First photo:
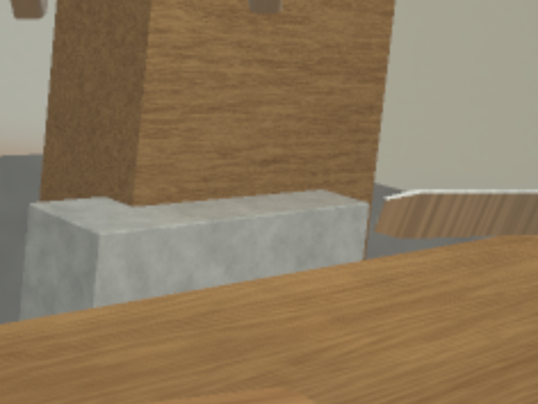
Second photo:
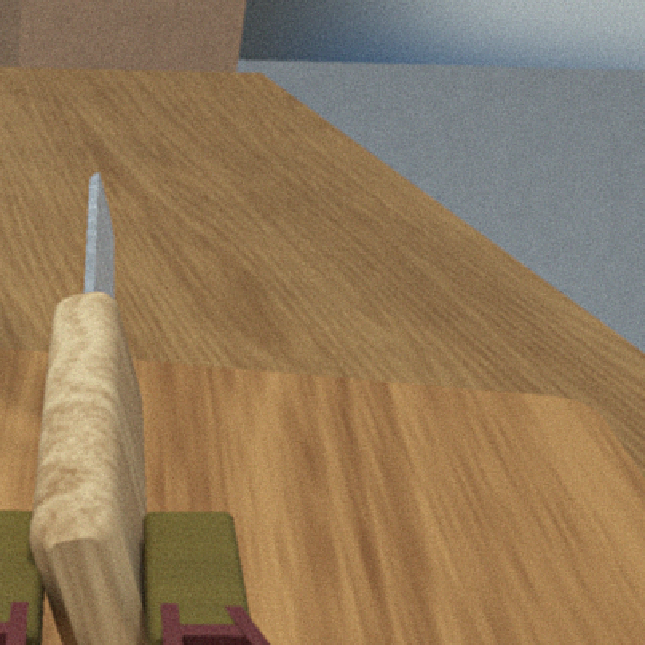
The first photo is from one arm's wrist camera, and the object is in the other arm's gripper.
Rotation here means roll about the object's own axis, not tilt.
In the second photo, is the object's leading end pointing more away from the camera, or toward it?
Away
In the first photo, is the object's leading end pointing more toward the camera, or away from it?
Toward
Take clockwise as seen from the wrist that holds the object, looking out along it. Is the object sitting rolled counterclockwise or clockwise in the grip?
Counterclockwise
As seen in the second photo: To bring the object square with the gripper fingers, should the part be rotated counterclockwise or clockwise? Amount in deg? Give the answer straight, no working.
14 deg clockwise
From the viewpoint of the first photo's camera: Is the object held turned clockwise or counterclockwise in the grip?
Clockwise
